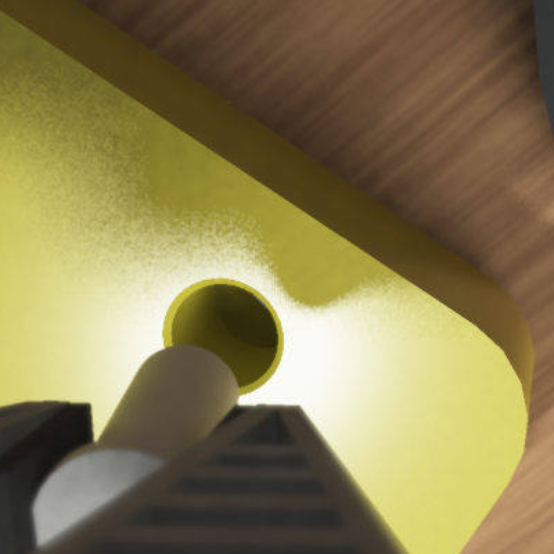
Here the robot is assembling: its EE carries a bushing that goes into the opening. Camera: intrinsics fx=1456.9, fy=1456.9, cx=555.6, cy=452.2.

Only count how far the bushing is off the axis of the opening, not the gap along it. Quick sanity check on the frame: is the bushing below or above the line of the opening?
Above

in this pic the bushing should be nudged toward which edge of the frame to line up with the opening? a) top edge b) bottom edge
b

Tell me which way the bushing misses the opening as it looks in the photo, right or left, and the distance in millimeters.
Right, 2.9 millimeters

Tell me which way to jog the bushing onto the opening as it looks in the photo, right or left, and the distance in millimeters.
Left, 2.9 millimeters

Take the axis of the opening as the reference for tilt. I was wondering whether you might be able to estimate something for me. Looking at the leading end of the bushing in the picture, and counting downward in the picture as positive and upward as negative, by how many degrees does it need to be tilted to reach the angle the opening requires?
+6°

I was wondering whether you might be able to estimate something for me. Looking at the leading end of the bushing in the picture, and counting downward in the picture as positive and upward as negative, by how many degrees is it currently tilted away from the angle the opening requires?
-6°

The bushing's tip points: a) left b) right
a

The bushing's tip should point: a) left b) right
b
